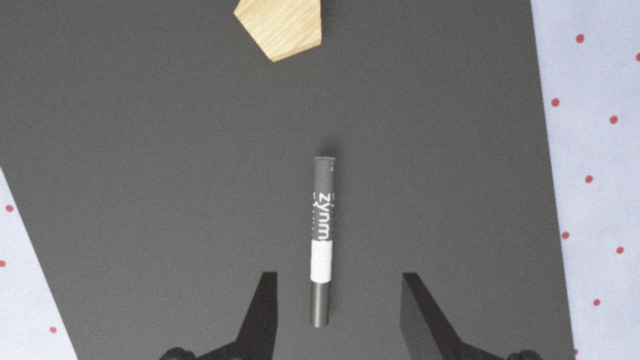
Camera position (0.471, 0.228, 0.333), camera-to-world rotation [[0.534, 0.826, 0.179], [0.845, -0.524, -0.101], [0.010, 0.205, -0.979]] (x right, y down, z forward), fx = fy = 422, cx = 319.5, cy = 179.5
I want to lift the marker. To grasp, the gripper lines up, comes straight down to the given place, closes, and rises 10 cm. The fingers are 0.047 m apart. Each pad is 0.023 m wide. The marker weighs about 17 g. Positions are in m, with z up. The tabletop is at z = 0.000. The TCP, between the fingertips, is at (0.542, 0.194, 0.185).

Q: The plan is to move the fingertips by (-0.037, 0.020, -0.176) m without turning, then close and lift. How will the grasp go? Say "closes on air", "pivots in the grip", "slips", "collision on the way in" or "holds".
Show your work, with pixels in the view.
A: Open fingertips: (293, 137) and (354, 138)
Their height above the table: 0.009 m
Way in: clear.
Between the pads: nothing. They close 0.004 m to the side of it.
Answer: closes on air

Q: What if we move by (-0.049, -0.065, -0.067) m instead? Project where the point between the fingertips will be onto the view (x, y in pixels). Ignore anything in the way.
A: (180, 228)

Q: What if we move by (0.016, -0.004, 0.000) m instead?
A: (351, 336)
